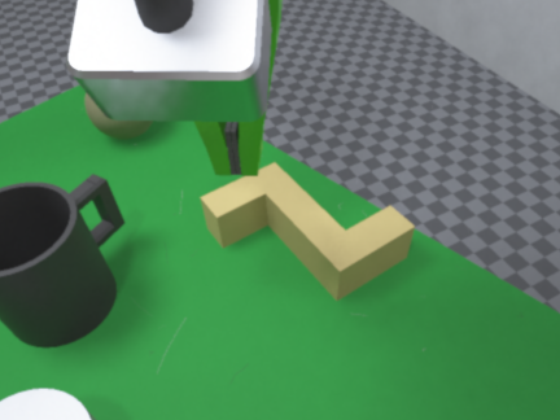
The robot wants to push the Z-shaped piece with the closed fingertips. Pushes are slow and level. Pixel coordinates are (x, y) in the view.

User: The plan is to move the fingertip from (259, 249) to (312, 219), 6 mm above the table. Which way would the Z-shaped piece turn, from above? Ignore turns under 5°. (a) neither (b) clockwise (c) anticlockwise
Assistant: b
